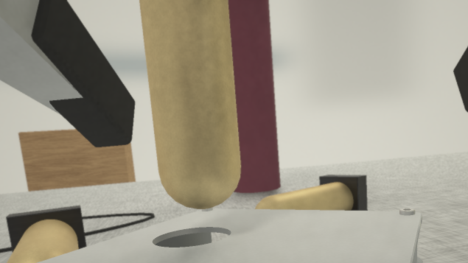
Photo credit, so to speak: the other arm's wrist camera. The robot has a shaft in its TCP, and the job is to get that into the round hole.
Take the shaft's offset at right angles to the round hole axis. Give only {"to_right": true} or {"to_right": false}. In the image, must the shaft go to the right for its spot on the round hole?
{"to_right": false}

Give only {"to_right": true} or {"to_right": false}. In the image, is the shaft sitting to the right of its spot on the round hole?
{"to_right": true}

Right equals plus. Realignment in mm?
-5 mm

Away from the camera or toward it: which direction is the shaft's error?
Toward the camera.
